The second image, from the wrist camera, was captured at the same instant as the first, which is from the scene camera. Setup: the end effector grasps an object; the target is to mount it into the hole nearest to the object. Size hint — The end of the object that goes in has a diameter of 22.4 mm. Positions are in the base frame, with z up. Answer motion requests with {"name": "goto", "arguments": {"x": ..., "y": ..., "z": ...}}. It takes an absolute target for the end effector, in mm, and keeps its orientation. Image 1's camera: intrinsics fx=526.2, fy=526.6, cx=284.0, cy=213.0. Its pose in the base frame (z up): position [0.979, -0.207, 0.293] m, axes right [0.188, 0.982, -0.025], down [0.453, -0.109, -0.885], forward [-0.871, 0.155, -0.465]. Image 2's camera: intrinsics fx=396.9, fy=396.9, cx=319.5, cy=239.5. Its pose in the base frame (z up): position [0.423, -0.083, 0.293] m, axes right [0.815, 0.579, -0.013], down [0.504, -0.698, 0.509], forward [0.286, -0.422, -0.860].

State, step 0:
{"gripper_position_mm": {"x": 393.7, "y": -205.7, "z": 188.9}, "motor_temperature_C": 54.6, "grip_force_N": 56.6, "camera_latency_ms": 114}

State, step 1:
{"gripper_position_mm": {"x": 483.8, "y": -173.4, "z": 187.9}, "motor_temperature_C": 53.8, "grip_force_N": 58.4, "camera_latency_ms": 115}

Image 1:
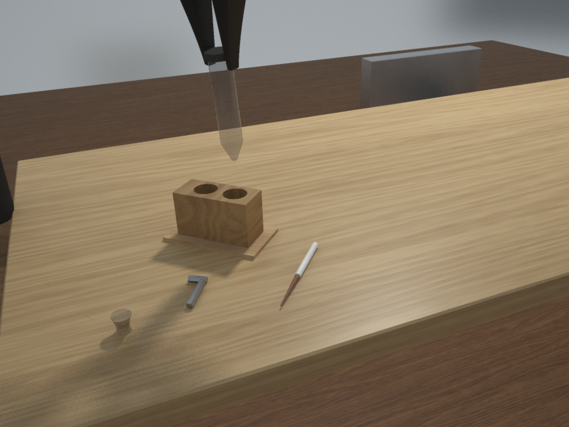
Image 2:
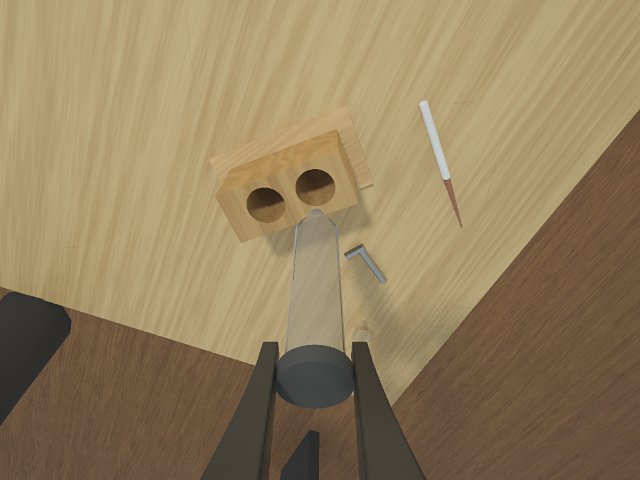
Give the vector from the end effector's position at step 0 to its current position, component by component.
{"x": 90.1, "y": 32.3, "z": -1.0}
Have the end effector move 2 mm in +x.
{"name": "goto", "arguments": {"x": 485.8, "y": -173.4, "z": 187.9}}
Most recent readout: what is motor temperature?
53.8 C
